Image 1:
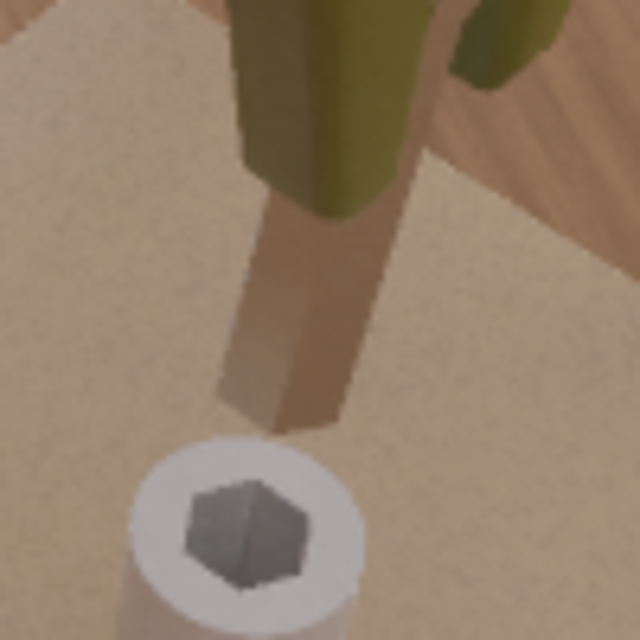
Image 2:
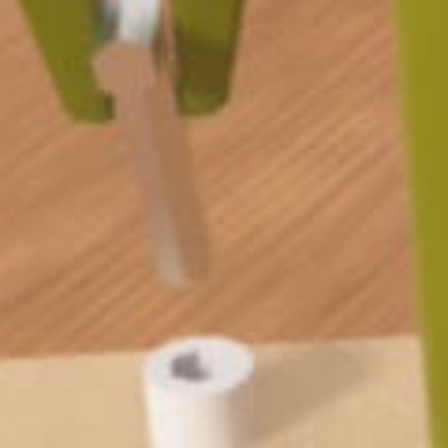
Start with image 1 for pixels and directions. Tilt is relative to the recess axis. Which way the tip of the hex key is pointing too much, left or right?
It points too much to the left.
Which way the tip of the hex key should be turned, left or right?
It should be turned to the right.
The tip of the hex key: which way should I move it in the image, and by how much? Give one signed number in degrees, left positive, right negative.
-3°
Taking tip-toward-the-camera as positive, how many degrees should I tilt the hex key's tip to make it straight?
-5 degrees
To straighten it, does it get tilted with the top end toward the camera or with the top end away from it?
Top toward
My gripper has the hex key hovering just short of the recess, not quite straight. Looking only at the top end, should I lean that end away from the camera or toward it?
Toward the camera.
